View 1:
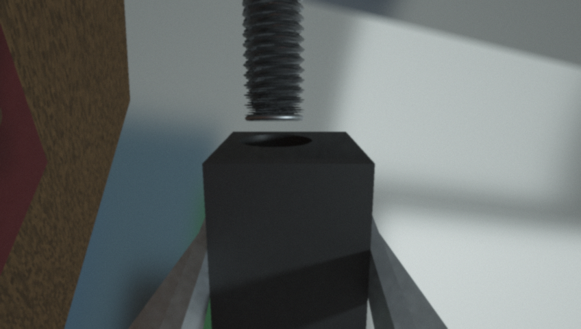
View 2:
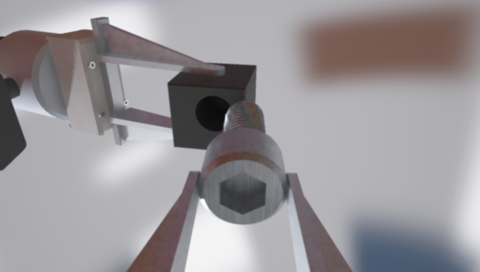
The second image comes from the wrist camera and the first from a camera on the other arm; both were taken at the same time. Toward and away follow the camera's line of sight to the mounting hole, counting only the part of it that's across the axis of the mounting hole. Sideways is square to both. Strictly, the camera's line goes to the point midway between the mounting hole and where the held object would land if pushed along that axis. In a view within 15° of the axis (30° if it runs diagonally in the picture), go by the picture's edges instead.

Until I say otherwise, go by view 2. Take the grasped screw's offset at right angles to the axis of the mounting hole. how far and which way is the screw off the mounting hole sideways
15.1 mm right
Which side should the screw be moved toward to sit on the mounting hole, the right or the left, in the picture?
left
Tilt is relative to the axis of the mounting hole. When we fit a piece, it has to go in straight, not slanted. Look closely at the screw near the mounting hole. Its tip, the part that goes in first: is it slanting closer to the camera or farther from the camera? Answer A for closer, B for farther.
B
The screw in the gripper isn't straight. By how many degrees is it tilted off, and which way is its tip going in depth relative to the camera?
4°, tip away from the camera
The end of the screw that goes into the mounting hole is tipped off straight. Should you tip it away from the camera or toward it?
toward
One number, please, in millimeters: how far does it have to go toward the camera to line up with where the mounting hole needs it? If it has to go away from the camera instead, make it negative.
-7.8 mm
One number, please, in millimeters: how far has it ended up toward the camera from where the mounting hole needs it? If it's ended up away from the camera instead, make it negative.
+7.8 mm
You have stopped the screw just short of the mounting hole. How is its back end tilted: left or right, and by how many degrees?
Right, 7°
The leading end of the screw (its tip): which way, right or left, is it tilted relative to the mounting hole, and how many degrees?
Left, 7°
